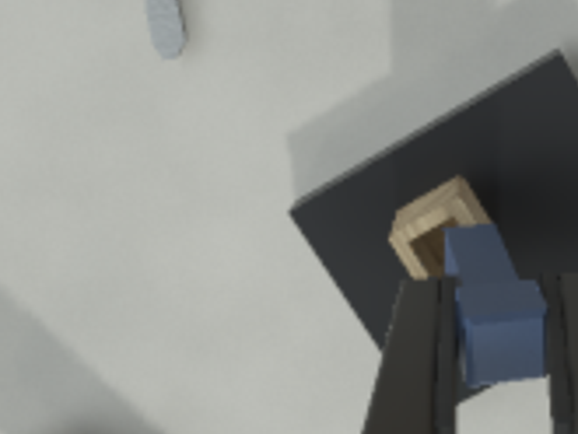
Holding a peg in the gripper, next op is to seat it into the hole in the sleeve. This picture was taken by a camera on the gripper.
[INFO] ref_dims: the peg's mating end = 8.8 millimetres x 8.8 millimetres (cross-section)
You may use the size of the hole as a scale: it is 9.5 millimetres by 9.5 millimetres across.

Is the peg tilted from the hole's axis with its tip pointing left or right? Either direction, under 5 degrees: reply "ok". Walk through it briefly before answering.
Tip at (469, 247)
30 mm back along its center line: (503, 338)
If it were straight, that would be at (465, 308)
The difference has a component of 40.4 px right
At about 6.71 px/mm, that's 40.4 / 6.71 = 6.0 mm
Its back end leans asin(6.0 / 30) = 12° that way, so its tip points left
Answer: Left
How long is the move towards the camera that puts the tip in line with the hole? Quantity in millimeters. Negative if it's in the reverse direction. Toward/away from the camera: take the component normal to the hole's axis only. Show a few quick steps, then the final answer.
Tip at (469, 247), hole at (444, 251)
Gap along the axis ≈ 3.5 mm
Pushed straight in, it lands at (470, 242)
Its miss has a component of 11.8 px closer to the camera
Scale that way ≈ 5.37 px/mm
Offset = 11.8 / 5.37 = 2.2 mm
Answer: -2.2
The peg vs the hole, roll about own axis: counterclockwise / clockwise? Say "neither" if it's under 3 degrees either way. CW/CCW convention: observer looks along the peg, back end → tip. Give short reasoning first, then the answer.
Across its tip, its midline runs from (444, 250) to (494, 245)
Matched to the hole, that would run from (448, 260) to (491, 235)
So it's rolled about 29° clockwise
Answer: Clockwise
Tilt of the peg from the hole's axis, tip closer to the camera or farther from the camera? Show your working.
Tip at (469, 247)
30 mm back along its center line: (503, 338)
If it were straight, that would be at (465, 308)
The difference has a component of 28.4 px farther from the camera
At about 6.26 px/mm, that's 28.4 / 6.26 = 4.5 mm
Its back end leans asin(4.5 / 30) = 9° that way, so its tip points closer to the camera
Answer: Closer
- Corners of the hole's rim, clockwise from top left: (407, 242), (453, 216), (481, 260), (435, 285)
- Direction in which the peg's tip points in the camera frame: [-0.18, -0.45, 0.87]
